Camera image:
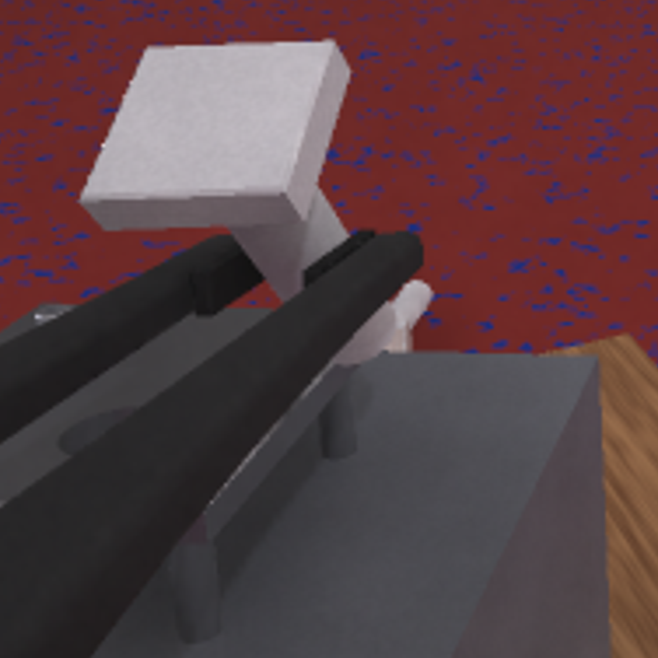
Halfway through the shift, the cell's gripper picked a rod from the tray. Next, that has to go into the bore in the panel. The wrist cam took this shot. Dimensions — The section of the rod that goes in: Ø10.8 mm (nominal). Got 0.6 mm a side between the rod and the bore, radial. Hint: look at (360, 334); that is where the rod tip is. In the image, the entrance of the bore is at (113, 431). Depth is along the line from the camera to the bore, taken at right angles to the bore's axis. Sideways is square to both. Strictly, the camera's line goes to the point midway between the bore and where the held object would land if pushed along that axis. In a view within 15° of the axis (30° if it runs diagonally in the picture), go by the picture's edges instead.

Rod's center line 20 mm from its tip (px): (308, 258)
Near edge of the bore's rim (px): (112, 454)
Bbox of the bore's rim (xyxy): [58, 407, 167, 457]
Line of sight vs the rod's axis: 36 degrees
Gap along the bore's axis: 4.6 mm
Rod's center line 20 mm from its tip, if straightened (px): (347, 200)
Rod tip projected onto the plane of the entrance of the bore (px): (363, 364)
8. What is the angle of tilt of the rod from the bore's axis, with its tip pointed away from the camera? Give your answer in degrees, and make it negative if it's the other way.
30
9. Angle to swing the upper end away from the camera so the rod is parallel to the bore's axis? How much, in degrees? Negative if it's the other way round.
30
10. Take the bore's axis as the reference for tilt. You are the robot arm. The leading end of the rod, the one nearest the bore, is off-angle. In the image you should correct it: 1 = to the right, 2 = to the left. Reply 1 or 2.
2
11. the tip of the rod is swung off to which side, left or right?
right
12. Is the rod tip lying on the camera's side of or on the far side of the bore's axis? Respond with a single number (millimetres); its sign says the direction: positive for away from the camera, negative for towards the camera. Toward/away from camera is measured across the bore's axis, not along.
4.9
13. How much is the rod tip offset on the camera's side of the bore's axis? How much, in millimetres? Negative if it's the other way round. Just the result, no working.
-4.9
